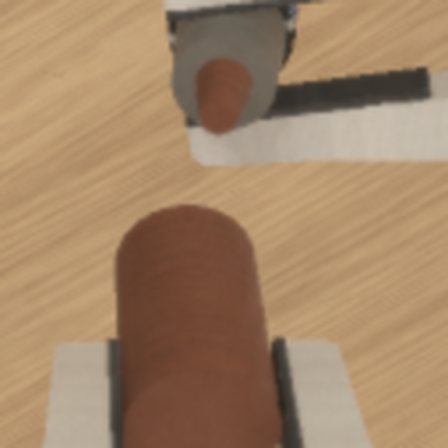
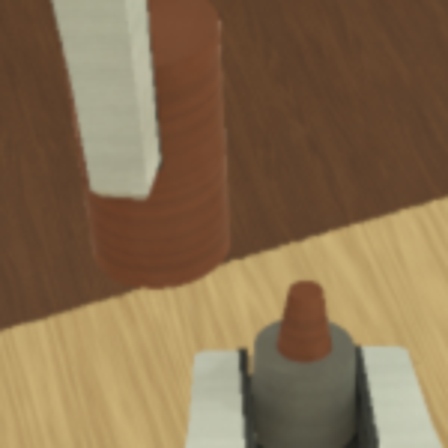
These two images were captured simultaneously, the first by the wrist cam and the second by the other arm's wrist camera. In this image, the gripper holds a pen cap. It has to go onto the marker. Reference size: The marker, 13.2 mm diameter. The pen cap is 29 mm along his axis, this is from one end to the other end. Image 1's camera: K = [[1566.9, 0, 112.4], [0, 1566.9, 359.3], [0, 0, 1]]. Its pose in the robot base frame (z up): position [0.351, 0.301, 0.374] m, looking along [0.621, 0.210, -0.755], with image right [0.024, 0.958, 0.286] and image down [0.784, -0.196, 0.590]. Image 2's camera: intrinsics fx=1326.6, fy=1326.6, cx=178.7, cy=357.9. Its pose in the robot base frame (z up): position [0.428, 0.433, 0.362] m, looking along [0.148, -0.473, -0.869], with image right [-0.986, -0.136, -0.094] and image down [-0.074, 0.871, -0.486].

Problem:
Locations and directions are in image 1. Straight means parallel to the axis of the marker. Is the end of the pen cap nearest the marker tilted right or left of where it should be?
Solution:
left
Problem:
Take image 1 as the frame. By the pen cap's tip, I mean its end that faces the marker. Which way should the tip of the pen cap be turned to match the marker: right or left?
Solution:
Right
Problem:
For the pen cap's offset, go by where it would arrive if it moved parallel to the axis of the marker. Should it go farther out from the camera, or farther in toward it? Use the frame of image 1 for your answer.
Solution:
Farther in toward the camera, 17.4 mm.
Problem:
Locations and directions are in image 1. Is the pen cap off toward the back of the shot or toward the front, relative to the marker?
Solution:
Toward the back
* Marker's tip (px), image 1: (218,119)
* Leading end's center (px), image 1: (184,262)
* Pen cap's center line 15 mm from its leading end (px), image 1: (192,344)
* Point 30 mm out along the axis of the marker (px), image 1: (194,279)
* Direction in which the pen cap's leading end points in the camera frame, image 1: [-0.02, -0.63, 0.77]
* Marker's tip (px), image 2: (306,289)
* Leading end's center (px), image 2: (161,244)
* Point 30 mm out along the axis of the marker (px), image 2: (314,41)
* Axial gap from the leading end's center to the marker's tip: 2.8 mm
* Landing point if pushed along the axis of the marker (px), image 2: (162,264)
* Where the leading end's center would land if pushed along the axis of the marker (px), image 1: (186,248)
